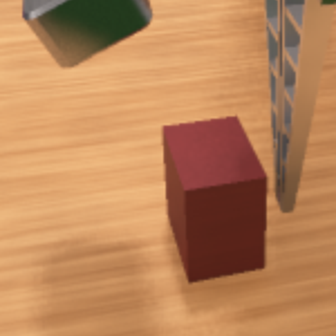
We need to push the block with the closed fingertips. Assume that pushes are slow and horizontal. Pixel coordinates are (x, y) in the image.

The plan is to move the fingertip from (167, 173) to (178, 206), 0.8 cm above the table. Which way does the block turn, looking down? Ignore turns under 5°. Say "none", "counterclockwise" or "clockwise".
counterclockwise
